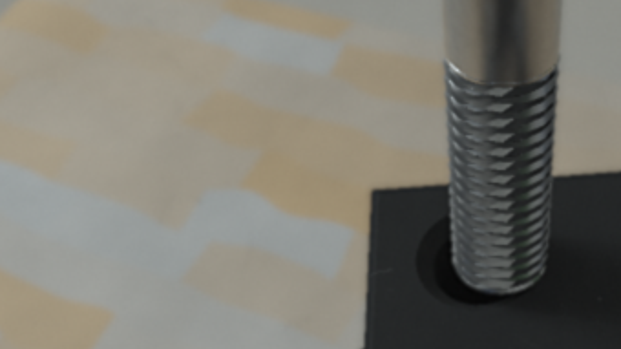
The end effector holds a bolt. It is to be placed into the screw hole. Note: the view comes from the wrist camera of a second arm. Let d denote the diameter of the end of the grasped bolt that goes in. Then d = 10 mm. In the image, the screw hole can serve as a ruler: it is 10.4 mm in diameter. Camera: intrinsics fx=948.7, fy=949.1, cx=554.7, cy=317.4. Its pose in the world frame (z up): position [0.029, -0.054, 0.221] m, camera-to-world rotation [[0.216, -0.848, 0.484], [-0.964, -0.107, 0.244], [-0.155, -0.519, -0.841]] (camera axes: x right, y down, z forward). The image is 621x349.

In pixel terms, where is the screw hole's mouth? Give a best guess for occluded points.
(479, 256)

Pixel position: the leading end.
(500, 261)

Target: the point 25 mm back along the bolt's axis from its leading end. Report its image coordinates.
(501, 61)

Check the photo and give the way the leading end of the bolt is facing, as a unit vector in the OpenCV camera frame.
[-0.05, 0.62, 0.78]

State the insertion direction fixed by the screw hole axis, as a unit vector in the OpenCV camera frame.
[0.03, 0.54, 0.84]

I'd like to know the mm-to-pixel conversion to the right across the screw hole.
9.4

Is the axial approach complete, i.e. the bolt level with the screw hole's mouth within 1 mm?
Yes

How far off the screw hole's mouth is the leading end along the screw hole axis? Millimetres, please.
0.9 mm

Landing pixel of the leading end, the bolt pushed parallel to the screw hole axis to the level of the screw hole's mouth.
(501, 266)

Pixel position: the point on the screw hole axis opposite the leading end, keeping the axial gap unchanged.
(478, 251)

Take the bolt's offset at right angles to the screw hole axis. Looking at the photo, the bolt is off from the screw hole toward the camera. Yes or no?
Yes

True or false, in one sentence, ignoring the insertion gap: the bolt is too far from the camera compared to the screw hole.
False, it is not too far from the camera.

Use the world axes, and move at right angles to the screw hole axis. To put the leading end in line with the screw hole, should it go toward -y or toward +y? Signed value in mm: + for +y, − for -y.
2.6

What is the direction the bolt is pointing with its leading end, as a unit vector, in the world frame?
[-0.16, 0.17, -0.97]

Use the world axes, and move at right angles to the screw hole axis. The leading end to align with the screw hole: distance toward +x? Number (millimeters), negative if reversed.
0.8

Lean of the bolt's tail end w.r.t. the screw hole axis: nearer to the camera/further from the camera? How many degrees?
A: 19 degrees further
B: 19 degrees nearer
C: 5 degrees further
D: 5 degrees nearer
C

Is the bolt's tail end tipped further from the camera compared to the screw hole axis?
Yes

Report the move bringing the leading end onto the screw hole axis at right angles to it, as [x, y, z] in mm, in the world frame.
[0.8, 2.6, 0.3]

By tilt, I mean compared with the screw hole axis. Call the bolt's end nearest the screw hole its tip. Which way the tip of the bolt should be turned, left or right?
It should be turned to the right.

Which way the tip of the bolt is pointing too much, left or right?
It points too much to the left.
